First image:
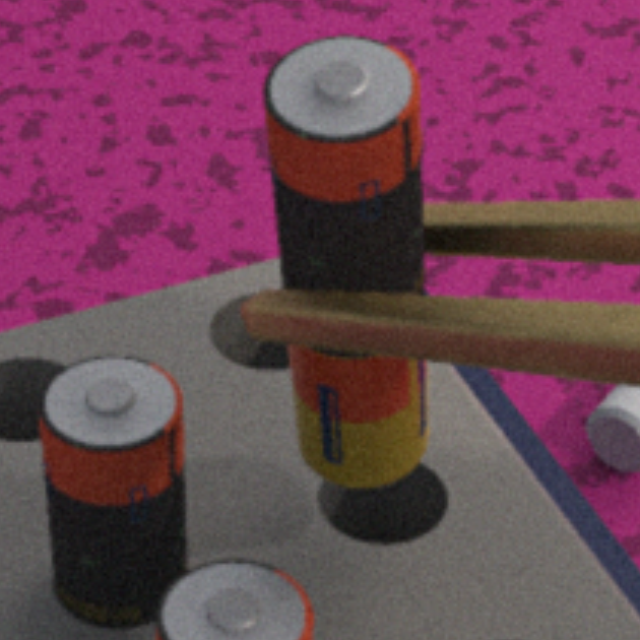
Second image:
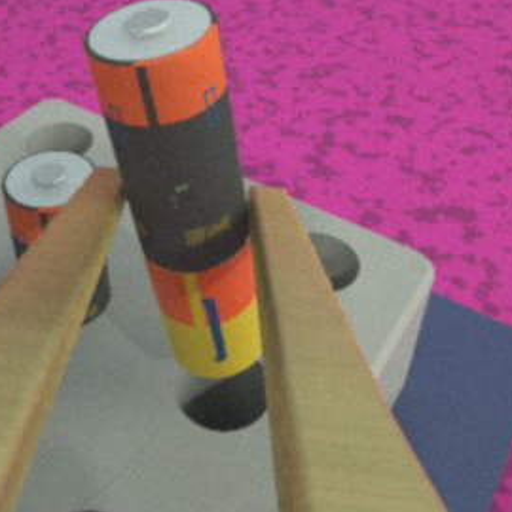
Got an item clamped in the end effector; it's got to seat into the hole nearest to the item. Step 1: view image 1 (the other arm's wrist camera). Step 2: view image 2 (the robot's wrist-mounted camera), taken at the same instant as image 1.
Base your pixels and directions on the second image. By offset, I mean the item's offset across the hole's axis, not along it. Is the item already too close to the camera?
No
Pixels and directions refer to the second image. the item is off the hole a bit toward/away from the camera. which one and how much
away, 3.0 mm
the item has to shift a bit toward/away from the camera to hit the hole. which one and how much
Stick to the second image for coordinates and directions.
toward, 3.0 mm
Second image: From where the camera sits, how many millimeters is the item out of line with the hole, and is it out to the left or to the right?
1.2 mm, to the left
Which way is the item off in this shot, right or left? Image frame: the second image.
It's off to the left.
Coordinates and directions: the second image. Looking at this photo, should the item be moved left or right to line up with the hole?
It should be moved right.
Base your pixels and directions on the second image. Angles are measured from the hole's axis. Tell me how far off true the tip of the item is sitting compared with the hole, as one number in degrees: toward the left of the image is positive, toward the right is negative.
-9°
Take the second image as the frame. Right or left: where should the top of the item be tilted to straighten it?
right
